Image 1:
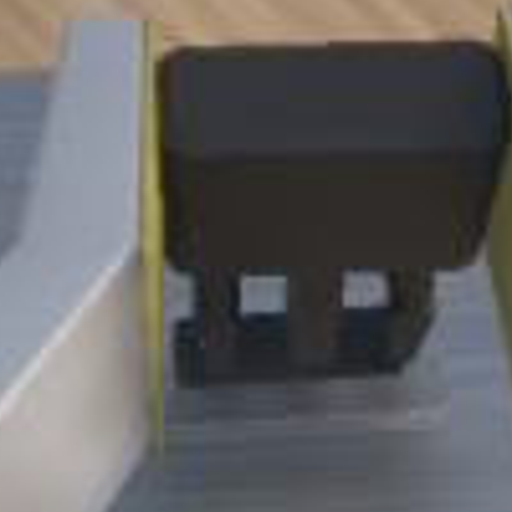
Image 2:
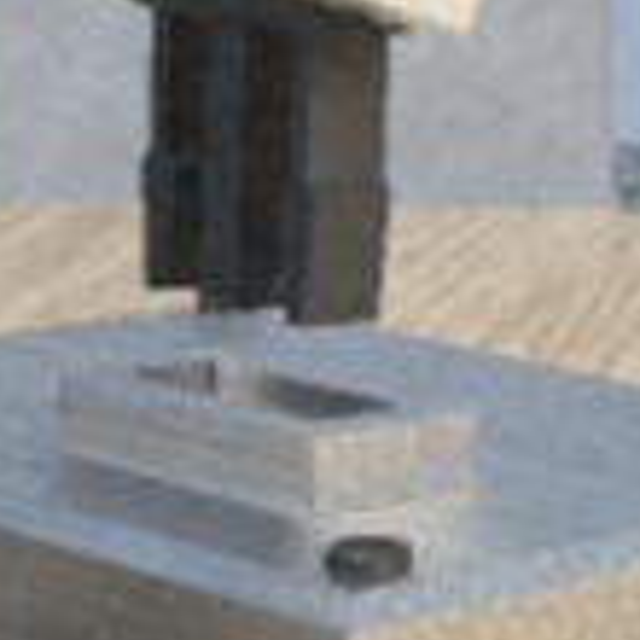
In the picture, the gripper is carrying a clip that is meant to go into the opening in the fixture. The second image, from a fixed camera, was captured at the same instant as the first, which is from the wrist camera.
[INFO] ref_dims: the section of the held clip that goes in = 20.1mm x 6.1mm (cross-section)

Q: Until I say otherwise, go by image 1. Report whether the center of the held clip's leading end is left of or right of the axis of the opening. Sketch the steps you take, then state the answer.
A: Bottom at [308, 333], opening at [287, 346]
Gap along the axis ≈ 5.9 mm
Pushed straight in, it lands at [305, 358]
Its miss has a component of 19.3 px right
Scale that way ≈ 11.08 px/mm
Offset = 19.3 / 11.08 = 1.7 mm
=> Right
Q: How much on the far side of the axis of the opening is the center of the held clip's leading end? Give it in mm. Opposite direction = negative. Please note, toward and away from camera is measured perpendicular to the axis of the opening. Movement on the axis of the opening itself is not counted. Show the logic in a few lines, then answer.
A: Image 1: bottom at [308, 333], opening at [287, 346]
Image 2: bottom at [259, 304], opening at [262, 389]
Let g be the gap along the axis, d the offset away from image 1's camera, and s the offset to the right in image 1
s ≈ 1.7 mm
In image 1 it looks 1.3 mm out along the axis: 0.38 g + 0.93 d - 0.02 s = 1.3
In image 2 it looks 5.4 mm out along the axis: 0.98 g + 0.08 d - 0.18 s = 5.4
Solving: g = 5.9 mm, d = -1.0 mm
=> -1.0
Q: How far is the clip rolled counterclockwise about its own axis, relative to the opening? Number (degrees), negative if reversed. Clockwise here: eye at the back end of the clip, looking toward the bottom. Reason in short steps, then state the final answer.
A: Across its bottom, its midline runs from [204, 335] to [412, 330]
Matched to the opening, that would run from [205, 339] to [412, 326]
So it's rolled about 2° clockwise
=> -2
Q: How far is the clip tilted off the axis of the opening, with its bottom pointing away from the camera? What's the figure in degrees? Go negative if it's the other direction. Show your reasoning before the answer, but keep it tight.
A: Bottom at [308, 333]
30 mm back along its center line: [327, 145]
If it were straight, that would be at [329, 169]
The difference has a component of 23.7 px away from the camera
At about 12.34 px/mm, that's 23.7 / 12.34 = 1.9 mm
Its back end leans asin(1.9 / 30) = 4° that way, so its bottom points towards the camera
=> -4
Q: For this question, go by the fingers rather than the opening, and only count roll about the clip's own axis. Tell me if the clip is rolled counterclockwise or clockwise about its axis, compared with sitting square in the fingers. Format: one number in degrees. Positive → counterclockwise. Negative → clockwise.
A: 0
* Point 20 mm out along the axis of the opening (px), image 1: [296, 251]
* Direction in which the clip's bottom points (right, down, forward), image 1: [0.01, 0.57, 0.82]
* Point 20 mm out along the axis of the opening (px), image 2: [255, 79]
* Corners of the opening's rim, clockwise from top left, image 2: [123, 373], [212, 358], [407, 405], [317, 422]
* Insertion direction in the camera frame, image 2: [-0.01, 0.99, 0.15]
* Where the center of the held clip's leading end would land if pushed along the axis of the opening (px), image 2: [261, 395]
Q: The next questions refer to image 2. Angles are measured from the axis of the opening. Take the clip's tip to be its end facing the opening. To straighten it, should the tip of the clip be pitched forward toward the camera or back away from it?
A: The tip should be pitched back away from the camera.
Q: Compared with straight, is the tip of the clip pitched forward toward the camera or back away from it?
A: The tip is pitched forward toward the camera.
